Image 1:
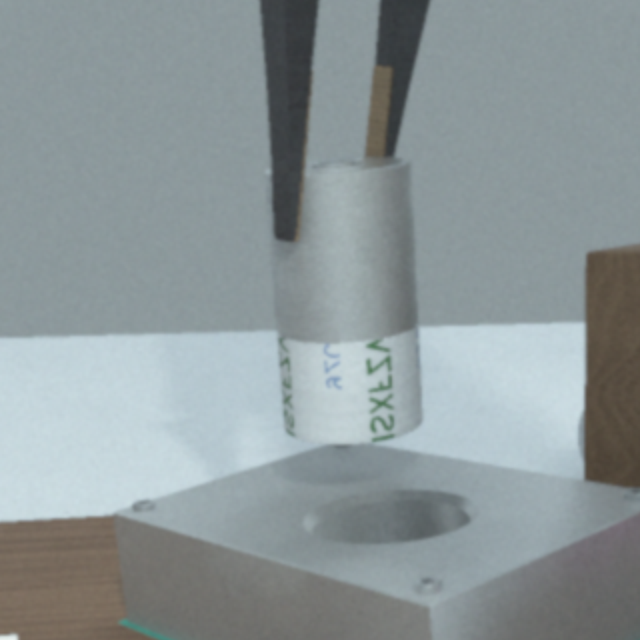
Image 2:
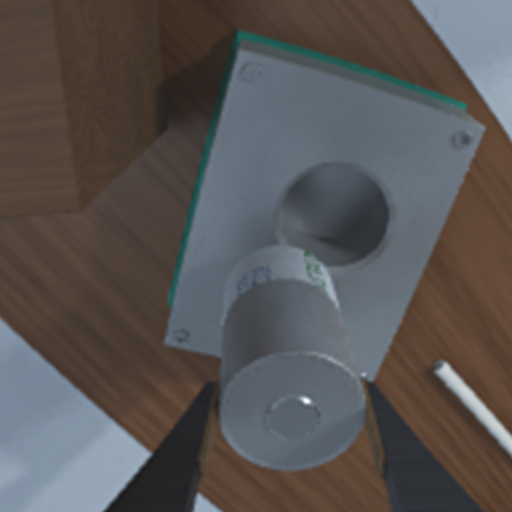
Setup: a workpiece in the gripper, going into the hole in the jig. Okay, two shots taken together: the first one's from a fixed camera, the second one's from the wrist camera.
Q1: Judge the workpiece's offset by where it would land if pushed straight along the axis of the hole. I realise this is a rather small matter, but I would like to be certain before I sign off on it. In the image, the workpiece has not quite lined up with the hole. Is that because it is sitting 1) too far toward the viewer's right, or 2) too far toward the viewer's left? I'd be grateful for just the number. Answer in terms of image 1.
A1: 2
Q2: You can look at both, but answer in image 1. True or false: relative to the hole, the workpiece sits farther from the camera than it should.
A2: True
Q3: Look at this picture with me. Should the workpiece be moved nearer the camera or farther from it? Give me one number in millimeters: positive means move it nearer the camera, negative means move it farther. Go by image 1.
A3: +24.6 mm
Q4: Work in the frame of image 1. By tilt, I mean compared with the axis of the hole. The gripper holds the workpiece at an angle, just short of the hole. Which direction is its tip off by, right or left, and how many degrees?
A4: Left, 2 degrees
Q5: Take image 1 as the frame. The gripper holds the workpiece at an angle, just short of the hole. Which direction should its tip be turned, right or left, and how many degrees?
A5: Right, 2 degrees
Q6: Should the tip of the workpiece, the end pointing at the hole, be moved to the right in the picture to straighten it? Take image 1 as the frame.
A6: Yes
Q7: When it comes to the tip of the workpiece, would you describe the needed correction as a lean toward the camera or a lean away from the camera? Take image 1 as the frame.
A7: Toward
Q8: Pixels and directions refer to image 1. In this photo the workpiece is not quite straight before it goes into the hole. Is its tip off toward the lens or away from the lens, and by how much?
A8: Away from the lens, 4°
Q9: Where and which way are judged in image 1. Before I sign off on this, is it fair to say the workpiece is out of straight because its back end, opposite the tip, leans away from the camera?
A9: No
